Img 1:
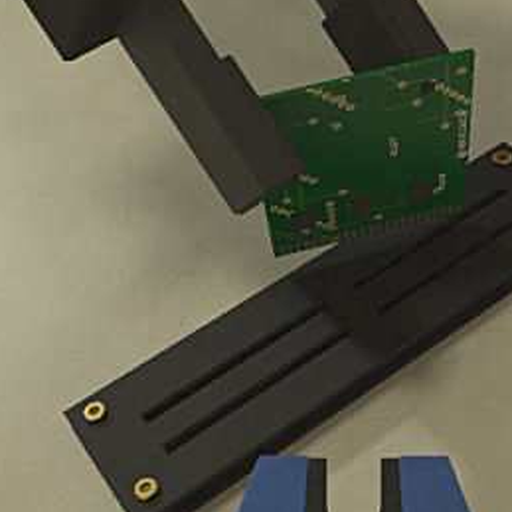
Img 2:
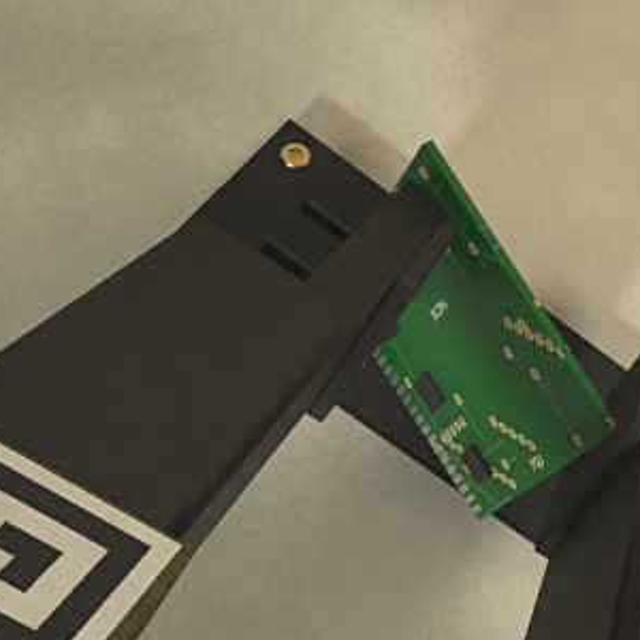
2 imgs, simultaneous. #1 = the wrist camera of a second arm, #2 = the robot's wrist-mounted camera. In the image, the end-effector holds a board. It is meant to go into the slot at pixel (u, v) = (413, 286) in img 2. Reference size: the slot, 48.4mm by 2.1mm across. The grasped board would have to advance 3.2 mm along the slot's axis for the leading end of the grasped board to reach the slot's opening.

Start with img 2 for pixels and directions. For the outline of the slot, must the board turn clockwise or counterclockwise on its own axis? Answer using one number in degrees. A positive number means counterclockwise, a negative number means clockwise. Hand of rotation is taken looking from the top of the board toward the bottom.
22
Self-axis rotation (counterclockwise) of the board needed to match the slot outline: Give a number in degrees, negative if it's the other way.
22
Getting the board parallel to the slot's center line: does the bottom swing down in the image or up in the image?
up
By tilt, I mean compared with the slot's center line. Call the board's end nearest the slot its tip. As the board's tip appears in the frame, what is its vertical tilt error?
Tip tilted down
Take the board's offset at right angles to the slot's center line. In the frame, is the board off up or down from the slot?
down
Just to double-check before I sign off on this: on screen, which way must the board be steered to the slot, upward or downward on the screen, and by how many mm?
Upward, 21.9 mm
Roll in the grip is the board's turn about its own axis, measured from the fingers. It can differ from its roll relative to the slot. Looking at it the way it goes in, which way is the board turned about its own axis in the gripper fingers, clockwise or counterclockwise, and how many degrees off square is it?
26° clockwise
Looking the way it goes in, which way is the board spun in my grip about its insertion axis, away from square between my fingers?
Clockwise
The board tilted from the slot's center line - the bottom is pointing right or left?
left
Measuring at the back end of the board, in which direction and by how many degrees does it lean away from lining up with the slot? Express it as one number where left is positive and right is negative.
-6°
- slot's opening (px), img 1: (457, 258)
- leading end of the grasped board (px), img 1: (370, 232)
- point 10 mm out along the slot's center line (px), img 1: (455, 229)
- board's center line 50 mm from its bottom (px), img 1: (361, 89)
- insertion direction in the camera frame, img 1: [0.11, 0.71, 0.70]
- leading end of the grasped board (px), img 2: (407, 401)
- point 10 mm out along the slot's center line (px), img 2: (423, 269)
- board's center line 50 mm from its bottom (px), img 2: (511, 295)
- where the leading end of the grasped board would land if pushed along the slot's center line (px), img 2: (404, 405)
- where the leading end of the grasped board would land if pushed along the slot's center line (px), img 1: (371, 241)
